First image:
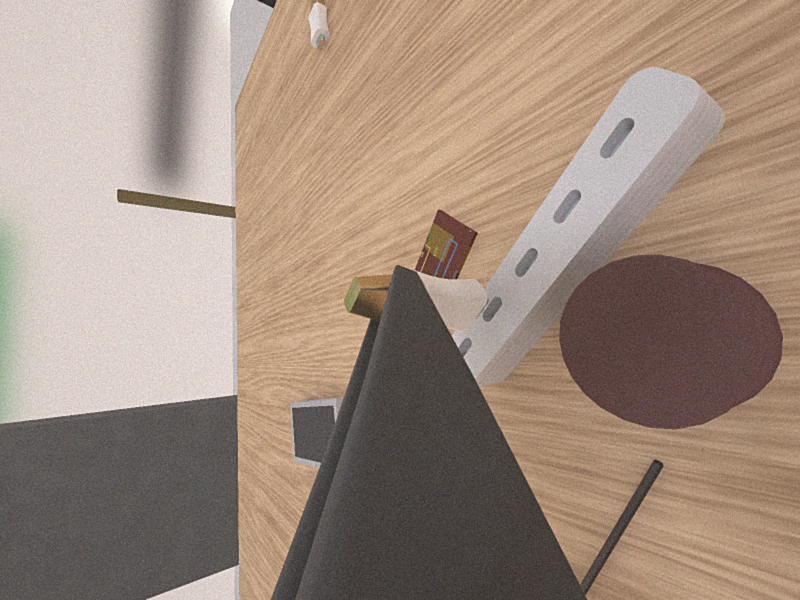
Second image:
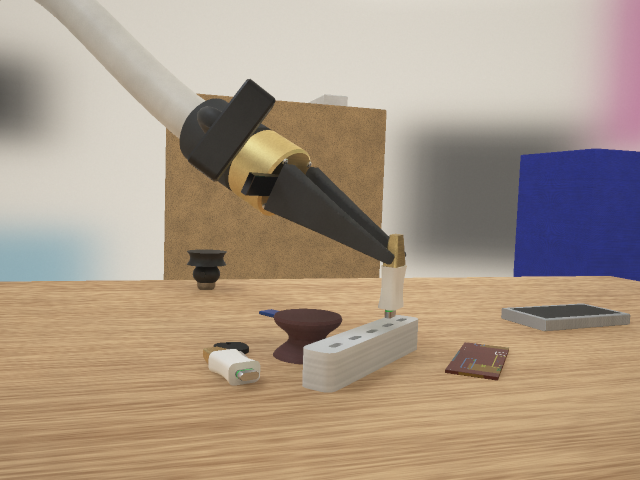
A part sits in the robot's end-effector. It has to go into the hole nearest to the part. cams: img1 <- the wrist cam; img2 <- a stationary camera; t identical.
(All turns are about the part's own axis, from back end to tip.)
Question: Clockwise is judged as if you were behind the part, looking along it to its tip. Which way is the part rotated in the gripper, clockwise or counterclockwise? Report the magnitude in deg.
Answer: 0.0°

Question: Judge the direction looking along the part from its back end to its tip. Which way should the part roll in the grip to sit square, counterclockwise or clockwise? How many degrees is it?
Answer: 0.0°

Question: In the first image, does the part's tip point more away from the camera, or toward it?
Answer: Away
